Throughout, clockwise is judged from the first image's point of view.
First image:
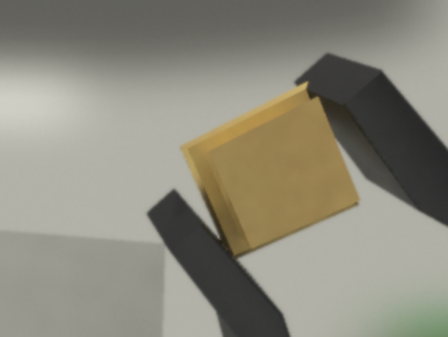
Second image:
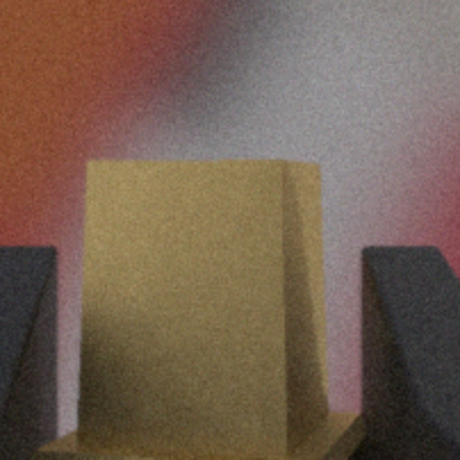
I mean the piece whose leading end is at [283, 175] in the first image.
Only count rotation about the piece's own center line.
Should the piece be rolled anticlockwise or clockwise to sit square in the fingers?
anticlockwise
